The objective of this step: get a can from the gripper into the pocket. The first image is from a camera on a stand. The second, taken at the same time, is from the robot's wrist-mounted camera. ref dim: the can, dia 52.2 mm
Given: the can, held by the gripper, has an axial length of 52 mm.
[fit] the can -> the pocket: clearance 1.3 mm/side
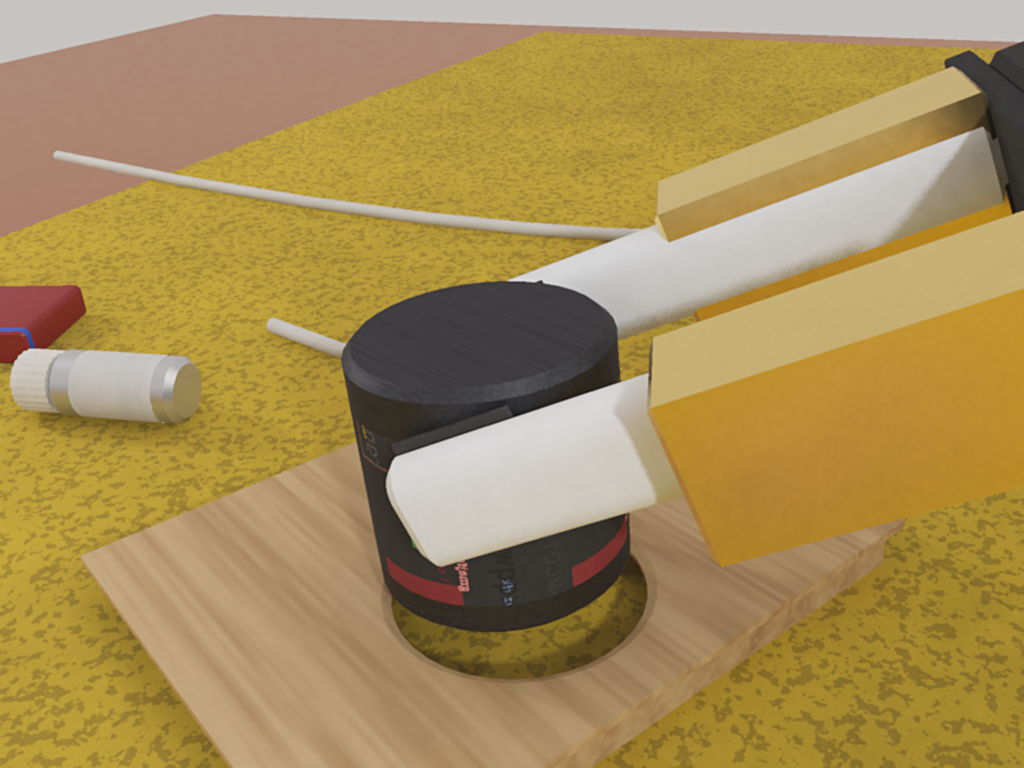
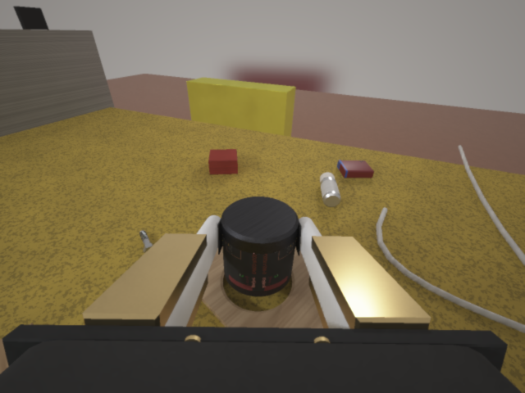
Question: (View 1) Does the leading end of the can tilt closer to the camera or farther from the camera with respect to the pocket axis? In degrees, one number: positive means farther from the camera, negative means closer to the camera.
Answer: -1
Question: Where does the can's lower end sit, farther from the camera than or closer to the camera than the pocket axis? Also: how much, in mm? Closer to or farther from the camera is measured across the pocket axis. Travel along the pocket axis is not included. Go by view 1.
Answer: Farther, 0.3 mm
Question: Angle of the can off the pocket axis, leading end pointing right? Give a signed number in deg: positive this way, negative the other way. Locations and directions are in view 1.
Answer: 3
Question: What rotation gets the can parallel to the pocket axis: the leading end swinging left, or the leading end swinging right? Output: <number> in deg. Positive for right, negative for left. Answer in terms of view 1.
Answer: -3
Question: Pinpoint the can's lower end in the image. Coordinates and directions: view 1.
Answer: [506, 556]
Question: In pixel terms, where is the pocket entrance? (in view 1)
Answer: [518, 584]
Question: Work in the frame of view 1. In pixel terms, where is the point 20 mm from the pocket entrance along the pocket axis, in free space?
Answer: [513, 506]
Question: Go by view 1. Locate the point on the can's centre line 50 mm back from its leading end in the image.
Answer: [478, 340]
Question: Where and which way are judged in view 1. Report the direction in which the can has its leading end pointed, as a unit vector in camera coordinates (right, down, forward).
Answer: [0.10, 0.89, 0.45]
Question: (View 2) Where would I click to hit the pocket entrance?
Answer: [257, 278]
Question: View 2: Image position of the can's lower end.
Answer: [257, 269]
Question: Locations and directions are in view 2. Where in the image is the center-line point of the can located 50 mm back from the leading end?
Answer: [260, 217]
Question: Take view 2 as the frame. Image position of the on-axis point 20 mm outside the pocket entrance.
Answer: [258, 260]
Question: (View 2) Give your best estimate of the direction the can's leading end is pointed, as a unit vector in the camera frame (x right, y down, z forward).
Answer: [-0.04, 0.86, 0.52]
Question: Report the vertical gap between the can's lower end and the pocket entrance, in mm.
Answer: 7.5 mm
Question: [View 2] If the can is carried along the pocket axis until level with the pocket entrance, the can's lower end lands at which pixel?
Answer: [257, 275]
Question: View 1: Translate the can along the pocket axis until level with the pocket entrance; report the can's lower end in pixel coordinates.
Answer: [508, 584]
